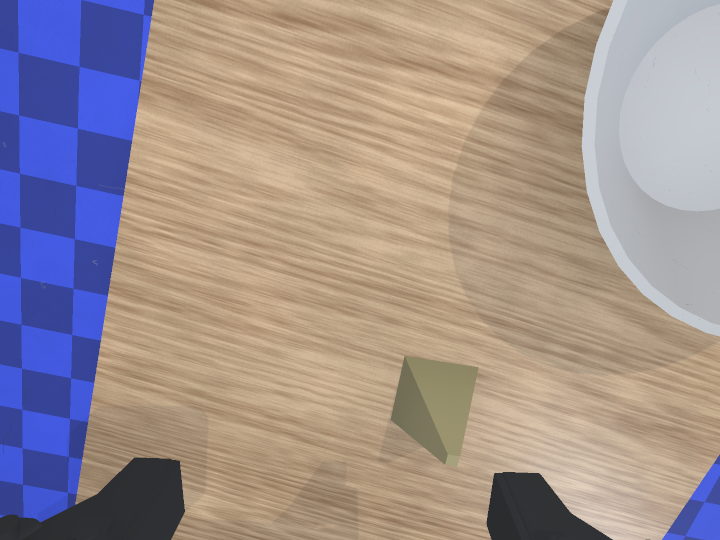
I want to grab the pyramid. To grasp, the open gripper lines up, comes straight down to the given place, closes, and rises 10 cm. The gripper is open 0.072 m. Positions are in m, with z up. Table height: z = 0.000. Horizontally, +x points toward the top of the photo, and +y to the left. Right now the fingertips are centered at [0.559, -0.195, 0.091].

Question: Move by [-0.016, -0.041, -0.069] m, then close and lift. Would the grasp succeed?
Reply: No.

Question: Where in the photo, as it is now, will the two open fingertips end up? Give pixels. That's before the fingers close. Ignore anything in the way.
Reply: [359, 385] and [536, 392]

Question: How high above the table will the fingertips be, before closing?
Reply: 0.022 m

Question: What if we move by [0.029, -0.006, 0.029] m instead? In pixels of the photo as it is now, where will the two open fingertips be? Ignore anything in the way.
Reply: [115, 482] and [608, 502]

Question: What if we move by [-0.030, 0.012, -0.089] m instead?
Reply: [246, 388] and [401, 394]

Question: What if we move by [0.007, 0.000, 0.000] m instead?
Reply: [179, 461] and [492, 473]
